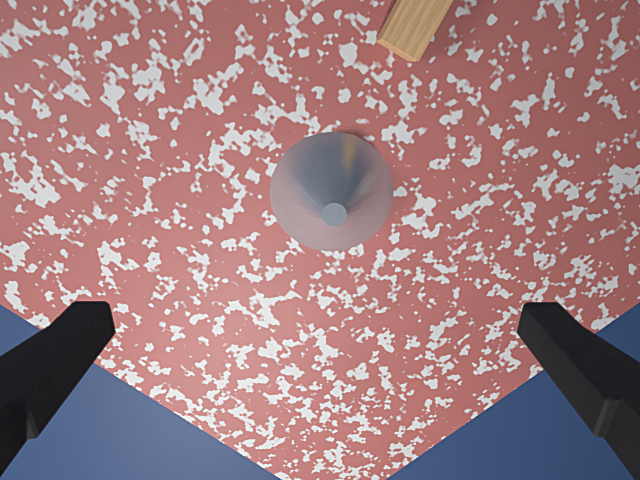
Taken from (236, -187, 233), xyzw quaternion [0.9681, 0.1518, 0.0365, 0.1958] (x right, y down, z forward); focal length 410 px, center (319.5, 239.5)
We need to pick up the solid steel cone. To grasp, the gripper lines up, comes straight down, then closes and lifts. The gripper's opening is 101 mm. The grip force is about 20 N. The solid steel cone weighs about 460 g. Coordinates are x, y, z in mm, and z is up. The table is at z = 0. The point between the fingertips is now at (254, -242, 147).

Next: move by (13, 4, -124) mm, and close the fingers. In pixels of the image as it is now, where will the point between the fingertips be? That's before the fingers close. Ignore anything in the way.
(341, 185)

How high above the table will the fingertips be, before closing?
23 mm

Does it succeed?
No

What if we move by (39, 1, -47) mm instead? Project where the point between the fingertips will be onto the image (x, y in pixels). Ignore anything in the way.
(418, 270)

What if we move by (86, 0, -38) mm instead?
(542, 319)

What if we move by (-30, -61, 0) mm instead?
(156, 459)

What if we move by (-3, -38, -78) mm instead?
(285, 286)

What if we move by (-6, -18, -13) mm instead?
(278, 336)

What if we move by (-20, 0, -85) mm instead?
(273, 195)

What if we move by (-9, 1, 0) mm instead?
(284, 303)

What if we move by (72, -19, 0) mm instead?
(535, 434)
